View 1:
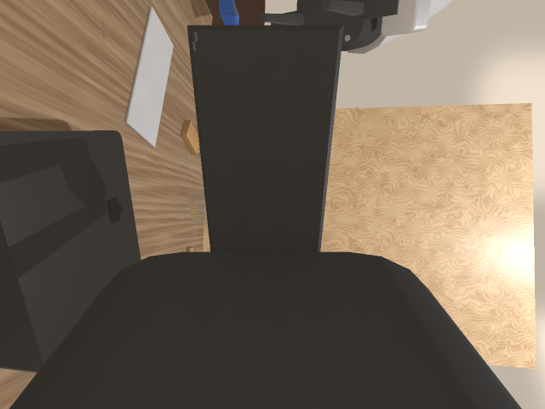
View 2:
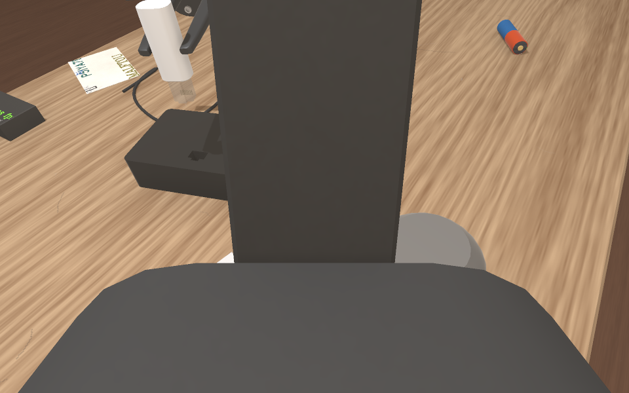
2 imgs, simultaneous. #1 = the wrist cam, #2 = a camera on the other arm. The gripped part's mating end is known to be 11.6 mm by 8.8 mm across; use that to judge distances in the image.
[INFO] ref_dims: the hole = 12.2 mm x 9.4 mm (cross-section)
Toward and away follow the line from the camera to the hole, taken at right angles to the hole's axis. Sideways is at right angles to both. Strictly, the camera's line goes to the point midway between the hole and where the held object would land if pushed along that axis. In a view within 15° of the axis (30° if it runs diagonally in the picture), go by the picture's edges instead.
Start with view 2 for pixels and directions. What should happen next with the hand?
Twist the gripped part 9.3 degrees clockwise, as seen from its rear end. Move the gripped part 4 mm left and 1 mm to the near side. Then slide it straight in.
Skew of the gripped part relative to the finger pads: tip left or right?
Left
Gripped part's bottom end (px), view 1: (192, 208)
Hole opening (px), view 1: (113, 210)
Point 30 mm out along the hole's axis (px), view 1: (171, 212)
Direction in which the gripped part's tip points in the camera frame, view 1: [-0.99, -0.02, 0.14]
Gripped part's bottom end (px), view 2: (185, 98)
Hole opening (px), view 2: (198, 154)
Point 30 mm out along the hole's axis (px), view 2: (184, 118)
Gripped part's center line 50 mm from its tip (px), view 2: (157, 15)
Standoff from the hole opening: 43 mm
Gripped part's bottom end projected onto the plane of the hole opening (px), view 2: (204, 152)
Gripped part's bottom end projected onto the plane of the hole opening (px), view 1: (107, 206)
